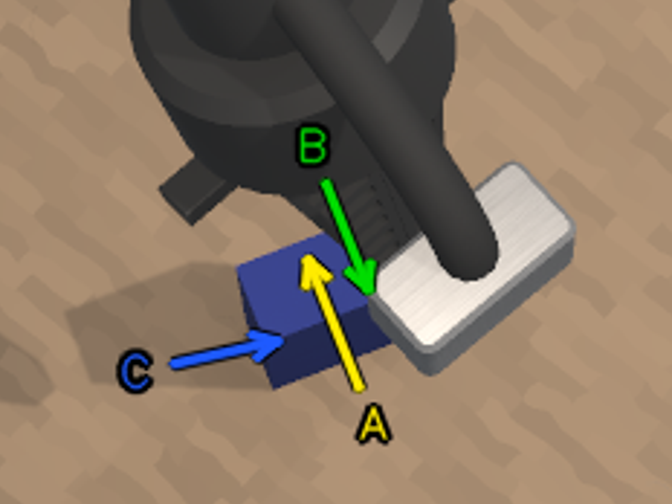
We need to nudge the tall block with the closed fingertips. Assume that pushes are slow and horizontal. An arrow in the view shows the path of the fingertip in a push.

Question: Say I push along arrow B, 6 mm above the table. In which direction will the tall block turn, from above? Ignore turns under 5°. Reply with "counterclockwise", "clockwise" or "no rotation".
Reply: clockwise
